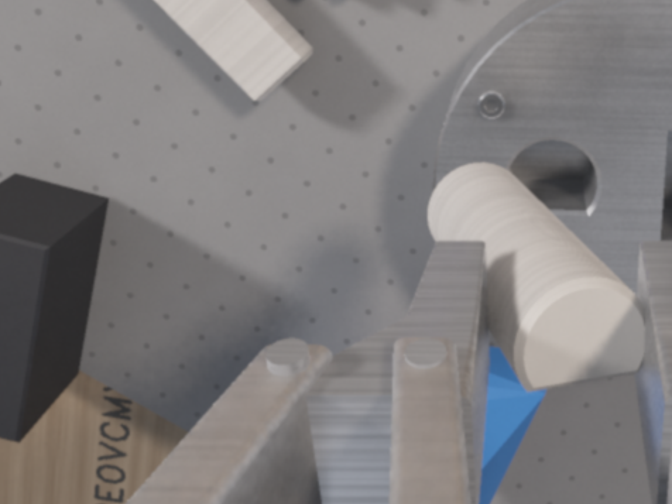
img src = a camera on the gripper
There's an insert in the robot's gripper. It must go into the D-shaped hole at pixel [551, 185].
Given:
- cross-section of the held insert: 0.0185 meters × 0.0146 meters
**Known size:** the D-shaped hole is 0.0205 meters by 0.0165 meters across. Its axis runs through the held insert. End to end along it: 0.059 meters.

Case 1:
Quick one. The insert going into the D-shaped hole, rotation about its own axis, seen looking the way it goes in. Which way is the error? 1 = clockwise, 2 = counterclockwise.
2
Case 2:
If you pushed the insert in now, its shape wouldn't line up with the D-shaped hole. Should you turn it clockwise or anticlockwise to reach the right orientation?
Turn it clockwise.
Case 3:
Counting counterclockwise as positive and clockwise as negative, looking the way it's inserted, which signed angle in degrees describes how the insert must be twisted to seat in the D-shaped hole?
-2°
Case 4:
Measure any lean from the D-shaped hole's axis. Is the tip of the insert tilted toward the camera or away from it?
away
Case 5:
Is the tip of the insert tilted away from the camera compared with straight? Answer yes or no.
yes
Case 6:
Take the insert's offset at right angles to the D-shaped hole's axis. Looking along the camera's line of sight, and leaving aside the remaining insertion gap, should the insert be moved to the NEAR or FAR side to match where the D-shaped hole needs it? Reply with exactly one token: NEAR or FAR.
FAR
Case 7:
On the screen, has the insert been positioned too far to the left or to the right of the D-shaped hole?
It has been positioned too far to the left.
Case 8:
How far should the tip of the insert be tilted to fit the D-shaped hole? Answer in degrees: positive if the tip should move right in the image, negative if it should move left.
+17°
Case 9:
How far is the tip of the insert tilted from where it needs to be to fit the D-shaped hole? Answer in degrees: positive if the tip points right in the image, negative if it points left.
-17°
